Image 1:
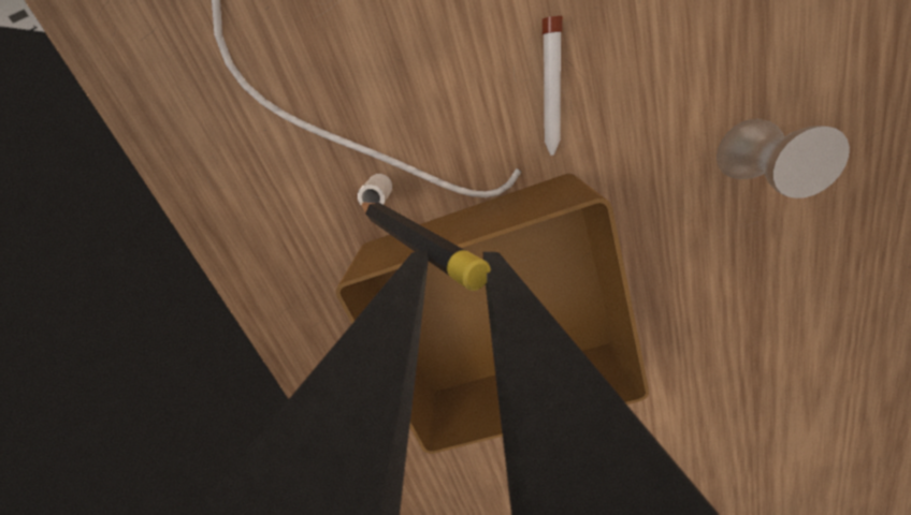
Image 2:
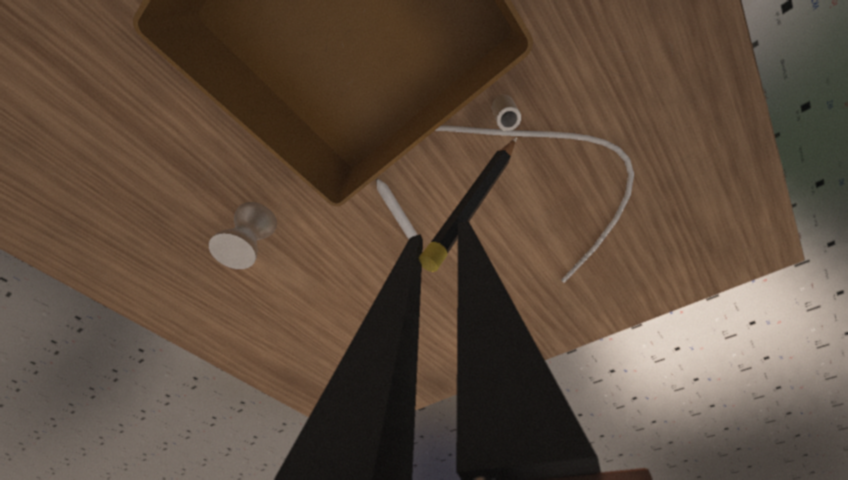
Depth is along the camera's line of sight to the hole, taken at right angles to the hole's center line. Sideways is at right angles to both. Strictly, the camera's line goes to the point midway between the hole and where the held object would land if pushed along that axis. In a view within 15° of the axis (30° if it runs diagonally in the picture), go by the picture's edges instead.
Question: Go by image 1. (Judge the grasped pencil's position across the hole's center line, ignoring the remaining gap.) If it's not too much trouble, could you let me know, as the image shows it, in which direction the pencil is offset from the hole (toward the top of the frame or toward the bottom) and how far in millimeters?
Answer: Toward the top of the frame, 3.8 mm

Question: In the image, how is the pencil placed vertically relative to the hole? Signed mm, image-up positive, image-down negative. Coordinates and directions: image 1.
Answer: +3.8 mm

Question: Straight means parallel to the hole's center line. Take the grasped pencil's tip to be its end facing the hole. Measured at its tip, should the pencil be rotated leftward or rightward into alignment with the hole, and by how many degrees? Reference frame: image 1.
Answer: Rightward, 31.2°

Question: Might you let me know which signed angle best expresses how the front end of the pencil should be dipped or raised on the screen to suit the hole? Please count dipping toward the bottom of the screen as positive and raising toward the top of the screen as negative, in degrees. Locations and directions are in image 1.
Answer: -2.3°
